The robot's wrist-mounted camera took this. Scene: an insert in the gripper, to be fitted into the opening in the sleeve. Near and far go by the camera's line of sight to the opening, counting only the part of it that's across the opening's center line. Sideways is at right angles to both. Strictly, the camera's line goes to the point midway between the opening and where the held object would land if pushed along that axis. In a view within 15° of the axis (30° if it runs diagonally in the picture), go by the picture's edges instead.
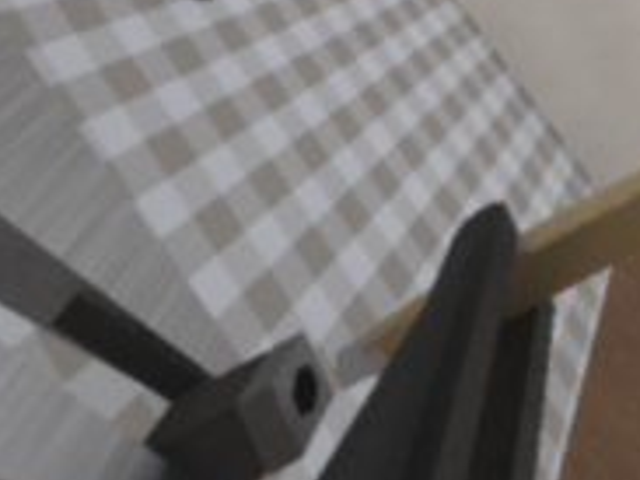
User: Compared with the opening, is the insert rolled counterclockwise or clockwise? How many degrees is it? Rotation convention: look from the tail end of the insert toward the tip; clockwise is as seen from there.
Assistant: Unclear from this view: somewhere between 15° clockwise and 15° counterclockwise. I'd look again from closer, or from another side.
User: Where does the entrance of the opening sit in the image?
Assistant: (305, 389)
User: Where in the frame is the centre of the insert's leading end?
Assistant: (345, 368)
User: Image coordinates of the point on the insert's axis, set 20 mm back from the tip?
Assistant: (462, 304)
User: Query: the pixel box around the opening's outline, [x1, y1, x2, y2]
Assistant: [291, 363, 318, 416]
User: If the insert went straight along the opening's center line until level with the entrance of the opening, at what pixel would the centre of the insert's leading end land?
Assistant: (305, 389)
